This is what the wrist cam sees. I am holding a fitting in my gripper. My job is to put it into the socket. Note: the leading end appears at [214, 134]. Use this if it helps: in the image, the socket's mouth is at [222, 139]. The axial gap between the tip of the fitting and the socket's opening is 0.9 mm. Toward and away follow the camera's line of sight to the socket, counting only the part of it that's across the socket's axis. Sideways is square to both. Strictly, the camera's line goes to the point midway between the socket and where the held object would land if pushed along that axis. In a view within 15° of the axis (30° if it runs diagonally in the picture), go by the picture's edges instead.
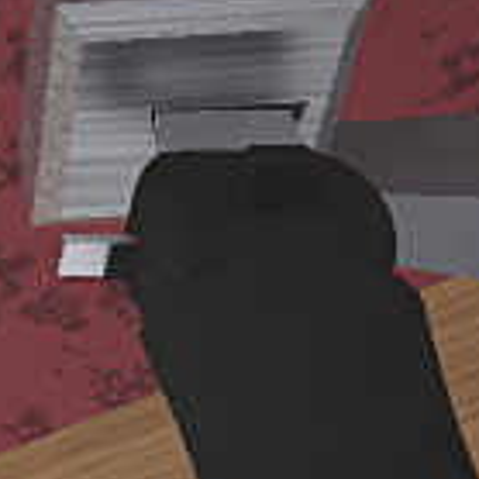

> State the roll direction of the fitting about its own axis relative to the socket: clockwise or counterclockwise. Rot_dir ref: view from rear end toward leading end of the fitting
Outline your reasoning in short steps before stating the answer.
Across its leading end, its midline runs from [152, 135] to [275, 133]
Matched to the socket, that would run from [151, 138] to [276, 130]
So it's rolled about 3° clockwise
Final answer: clockwise
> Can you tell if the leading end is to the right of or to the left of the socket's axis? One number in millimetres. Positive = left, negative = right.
0.6
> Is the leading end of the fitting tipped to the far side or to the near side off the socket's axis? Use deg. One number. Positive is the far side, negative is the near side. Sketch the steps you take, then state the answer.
Leading end at [214, 134]
30 mm back along its center line: [288, 345]
If it were straight, that would be at [284, 338]
The difference has a component of 7.8 px to the far side
At about 8.79 px/mm, that's 7.8 / 8.79 = 0.9 mm
Its rear end leans asin(0.9 / 30) = 2° that way, so its leading end points to the near side
Final answer: -2
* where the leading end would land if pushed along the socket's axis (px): [212, 129]
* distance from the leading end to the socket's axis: 1.7 mm
